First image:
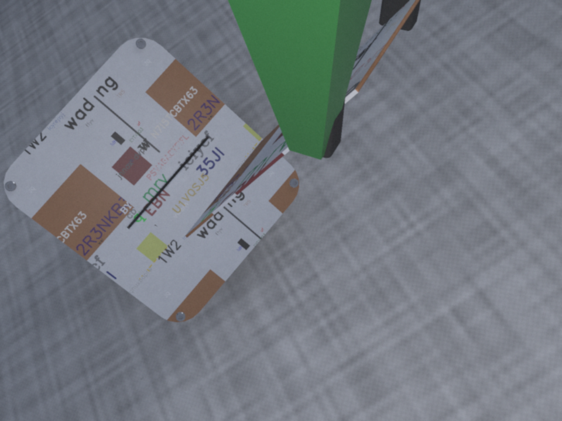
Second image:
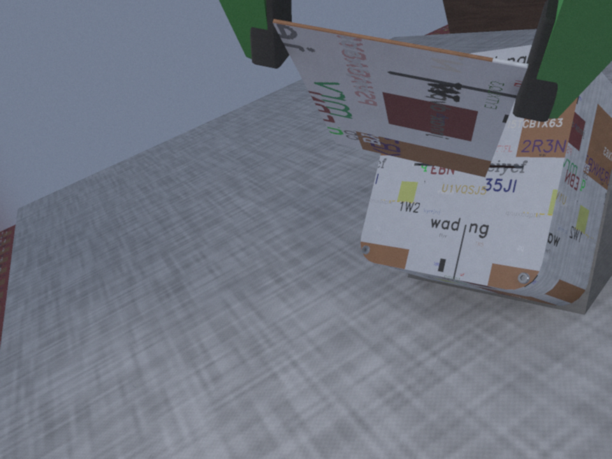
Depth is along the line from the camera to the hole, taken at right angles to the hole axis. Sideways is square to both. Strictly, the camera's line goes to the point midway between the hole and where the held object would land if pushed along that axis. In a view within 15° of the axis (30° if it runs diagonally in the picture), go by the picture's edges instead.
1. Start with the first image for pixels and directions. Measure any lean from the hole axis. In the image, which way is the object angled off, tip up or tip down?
Tip down
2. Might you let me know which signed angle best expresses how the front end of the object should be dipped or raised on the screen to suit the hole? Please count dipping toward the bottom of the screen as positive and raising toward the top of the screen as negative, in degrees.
-26°
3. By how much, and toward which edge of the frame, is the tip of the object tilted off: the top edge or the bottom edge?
26° toward the bottom edge
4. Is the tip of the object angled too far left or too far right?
Too far left
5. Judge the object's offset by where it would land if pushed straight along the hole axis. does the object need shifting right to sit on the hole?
no
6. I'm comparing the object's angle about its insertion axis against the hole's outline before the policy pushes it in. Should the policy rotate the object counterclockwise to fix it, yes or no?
Yes.
